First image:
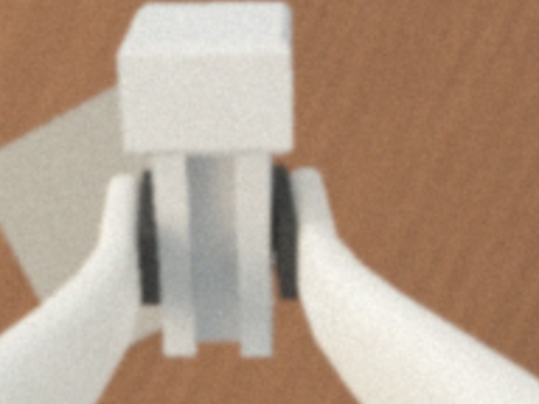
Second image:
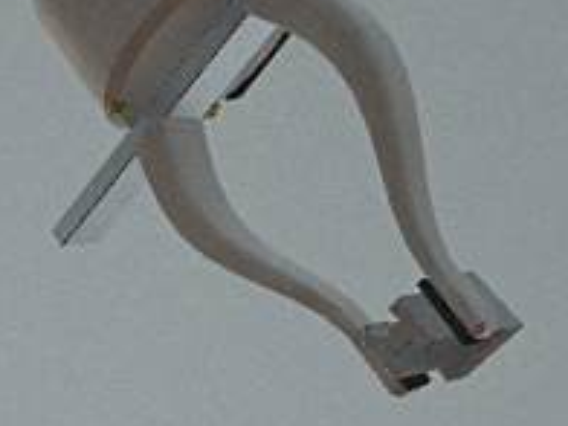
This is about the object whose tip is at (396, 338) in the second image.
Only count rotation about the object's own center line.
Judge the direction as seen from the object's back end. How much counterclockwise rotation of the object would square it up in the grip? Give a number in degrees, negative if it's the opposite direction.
4
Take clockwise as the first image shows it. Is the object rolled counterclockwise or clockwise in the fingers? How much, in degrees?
clockwise, 4°
